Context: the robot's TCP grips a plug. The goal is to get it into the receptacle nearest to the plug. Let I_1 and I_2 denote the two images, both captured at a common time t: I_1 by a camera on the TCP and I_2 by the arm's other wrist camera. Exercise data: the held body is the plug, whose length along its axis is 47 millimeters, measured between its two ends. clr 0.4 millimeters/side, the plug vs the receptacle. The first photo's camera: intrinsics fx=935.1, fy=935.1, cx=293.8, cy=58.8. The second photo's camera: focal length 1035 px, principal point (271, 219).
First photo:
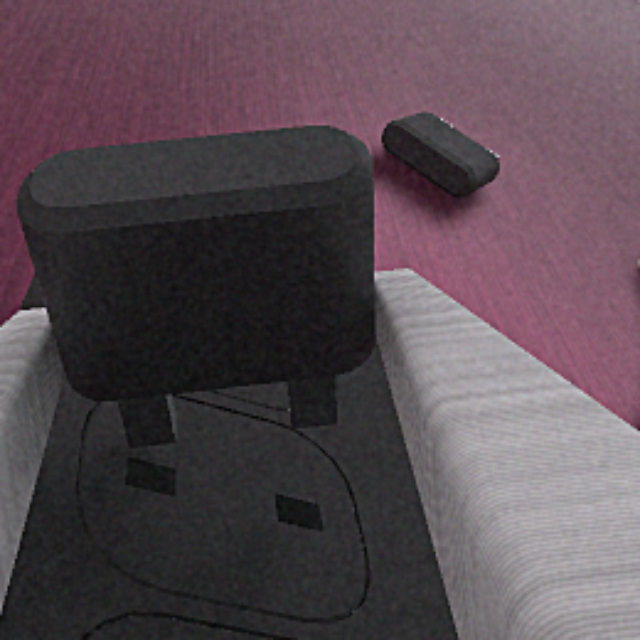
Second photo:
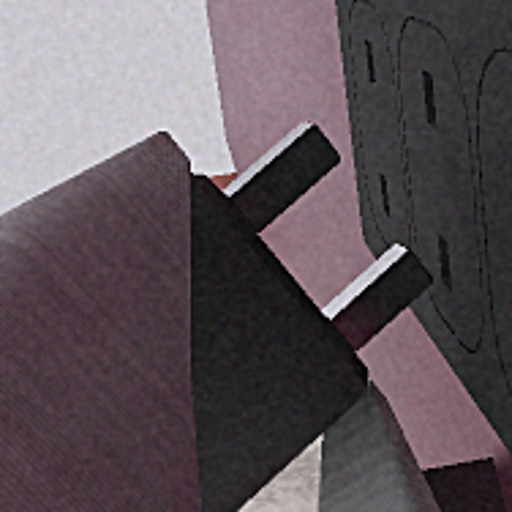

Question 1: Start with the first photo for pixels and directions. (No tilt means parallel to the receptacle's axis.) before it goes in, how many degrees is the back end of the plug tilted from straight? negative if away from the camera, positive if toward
+24°
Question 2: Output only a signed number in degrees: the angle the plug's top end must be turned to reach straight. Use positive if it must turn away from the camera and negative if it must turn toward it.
24
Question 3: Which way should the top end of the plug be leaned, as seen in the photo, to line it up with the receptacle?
Right
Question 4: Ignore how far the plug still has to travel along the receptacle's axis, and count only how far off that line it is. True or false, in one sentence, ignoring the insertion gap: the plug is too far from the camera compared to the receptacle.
True, it is too far from the camera.
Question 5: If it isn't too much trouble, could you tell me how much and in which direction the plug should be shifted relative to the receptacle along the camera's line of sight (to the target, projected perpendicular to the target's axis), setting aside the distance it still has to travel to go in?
2.7 mm toward the camera
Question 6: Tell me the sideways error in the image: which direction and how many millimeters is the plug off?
Left, 3.7 mm
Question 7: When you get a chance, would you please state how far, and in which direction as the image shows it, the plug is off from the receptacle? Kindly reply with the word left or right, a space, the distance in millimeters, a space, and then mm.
left 3.7 mm
